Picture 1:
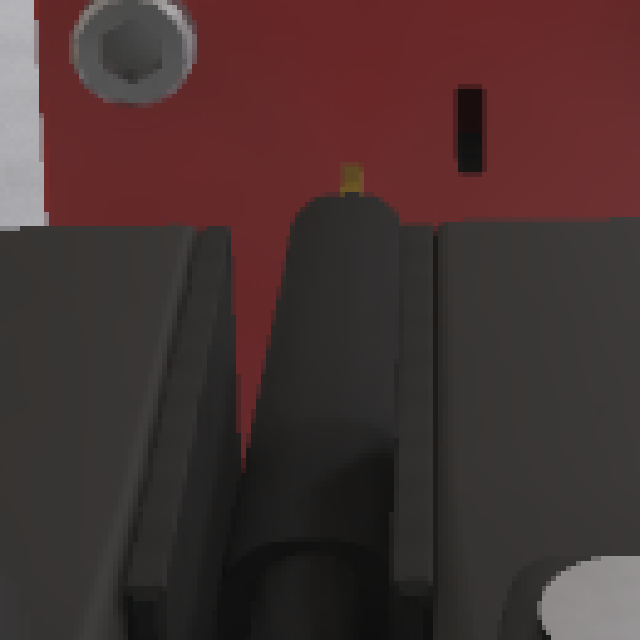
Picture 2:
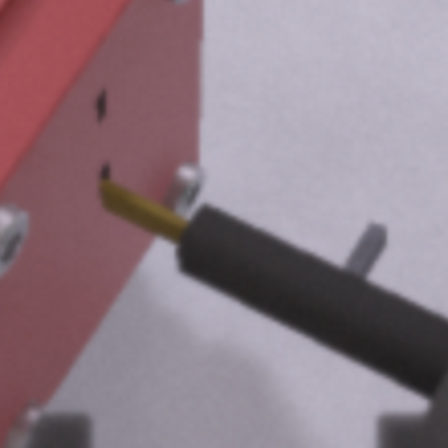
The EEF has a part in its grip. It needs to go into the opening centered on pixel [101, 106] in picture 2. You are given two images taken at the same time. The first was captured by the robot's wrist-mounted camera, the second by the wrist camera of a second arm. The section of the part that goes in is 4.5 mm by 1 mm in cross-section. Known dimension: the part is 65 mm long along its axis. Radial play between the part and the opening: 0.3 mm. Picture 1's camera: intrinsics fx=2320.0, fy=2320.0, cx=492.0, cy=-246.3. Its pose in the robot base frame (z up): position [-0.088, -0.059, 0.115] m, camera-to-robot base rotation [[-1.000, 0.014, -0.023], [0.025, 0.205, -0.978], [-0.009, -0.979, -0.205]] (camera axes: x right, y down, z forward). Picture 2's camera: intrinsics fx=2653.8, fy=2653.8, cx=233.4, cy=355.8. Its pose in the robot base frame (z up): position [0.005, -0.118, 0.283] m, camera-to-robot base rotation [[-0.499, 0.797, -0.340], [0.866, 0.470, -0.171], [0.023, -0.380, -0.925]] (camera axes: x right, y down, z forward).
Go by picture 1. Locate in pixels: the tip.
(353, 204)

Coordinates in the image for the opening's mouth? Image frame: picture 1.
(470, 130)

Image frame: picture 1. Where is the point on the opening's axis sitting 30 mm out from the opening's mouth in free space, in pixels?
(482, 385)

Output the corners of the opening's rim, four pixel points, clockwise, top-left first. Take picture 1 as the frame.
(455, 86), (484, 85), (485, 173), (456, 174)

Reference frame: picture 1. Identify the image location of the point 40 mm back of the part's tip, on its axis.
(319, 557)

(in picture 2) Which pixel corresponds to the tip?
(102, 193)

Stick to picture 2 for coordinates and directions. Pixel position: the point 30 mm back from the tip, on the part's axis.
(394, 337)

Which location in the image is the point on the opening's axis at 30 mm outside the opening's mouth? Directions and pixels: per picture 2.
(390, 259)

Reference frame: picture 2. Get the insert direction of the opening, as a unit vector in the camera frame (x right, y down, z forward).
[-0.87, -0.47, 0.17]

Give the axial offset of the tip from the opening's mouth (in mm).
3.9 mm

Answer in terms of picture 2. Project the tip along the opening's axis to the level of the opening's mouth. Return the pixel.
(65, 173)

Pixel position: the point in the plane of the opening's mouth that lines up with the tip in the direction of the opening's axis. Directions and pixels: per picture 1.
(355, 175)

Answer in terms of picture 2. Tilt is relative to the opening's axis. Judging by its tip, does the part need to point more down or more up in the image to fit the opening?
up

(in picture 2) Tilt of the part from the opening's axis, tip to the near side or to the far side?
Far side

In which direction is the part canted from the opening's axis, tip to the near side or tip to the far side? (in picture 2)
Far side

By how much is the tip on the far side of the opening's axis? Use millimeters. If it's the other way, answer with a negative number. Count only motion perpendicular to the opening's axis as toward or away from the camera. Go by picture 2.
-0.1

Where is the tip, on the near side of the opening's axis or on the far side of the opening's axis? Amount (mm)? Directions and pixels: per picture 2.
Near side, 0.1 mm
